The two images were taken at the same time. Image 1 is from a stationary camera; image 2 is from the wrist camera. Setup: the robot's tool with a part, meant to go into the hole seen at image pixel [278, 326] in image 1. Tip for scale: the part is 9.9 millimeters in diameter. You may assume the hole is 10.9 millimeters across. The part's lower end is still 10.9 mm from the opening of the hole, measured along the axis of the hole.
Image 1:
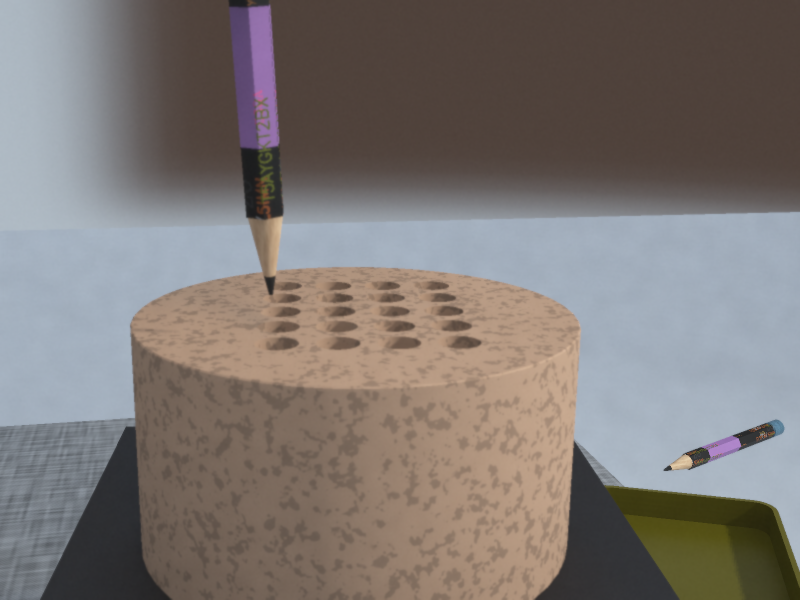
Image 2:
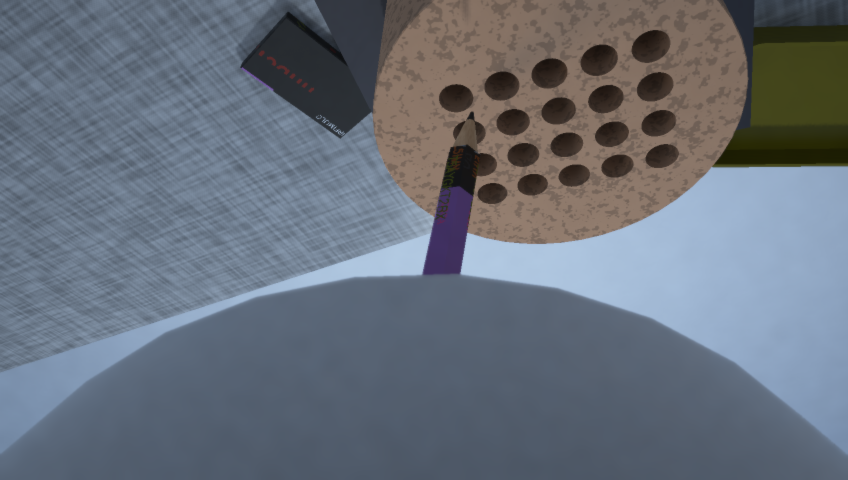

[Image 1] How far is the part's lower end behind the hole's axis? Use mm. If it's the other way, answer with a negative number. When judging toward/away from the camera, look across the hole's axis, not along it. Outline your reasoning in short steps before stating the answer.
Image 1: leading end at (271, 294), hole at (278, 326)
Image 2: leading end at (472, 112), hole at (501, 86)
Let g be the gap along the axis, d the offset away from image 1's camera, and s the offset to the right in image 1
s ≈ -1.7 mm
In image 1 it looks 7.9 mm out along the axis: 0.96 g + 0.27 d = 7.9
In image 2 it looks -9.5 mm across the axis (right is positive): 0.97 d + 0.23 s = -9.5
Solving: g = 10.9 mm, d = -9.4 mm
So: -9.4
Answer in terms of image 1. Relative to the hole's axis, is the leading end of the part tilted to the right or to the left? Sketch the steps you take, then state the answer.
Leading end at (271, 294)
50 mm back along its center line: (255, 88)
If it were straight, that would be at (267, 85)
The difference has a component of 11.5 px to the left
At about 4.41 px/mm, that's 11.5 / 4.41 = 2.6 mm
Its rear end leans asin(2.6 / 50) = 3° that way, so its leading end points to the right
So: Right
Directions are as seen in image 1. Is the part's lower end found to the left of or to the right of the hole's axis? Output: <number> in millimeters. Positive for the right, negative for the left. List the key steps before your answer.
Leading end at (271, 294), hole at (278, 326)
Gap along the axis ≈ 10.9 mm
Pushed straight in, it lands at (271, 337)
Its miss has a component of 6.9 px to the left
Scale that way ≈ 4.0 px/mm
Offset = 6.9 / 4.0 = 1.7 mm
So: -1.7
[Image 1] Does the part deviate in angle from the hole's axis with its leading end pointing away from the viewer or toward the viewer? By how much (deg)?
7° away
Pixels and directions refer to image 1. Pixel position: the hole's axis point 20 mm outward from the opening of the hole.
(277, 250)
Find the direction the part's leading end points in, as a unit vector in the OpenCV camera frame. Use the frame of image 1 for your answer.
[0.02, 0.93, 0.37]
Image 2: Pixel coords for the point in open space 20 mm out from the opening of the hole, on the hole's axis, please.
(504, 127)
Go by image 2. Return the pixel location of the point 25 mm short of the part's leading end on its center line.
(461, 168)
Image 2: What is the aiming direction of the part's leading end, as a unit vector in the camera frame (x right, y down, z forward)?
[0.17, -0.74, 0.65]
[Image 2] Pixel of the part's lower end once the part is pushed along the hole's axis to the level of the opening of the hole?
(471, 90)
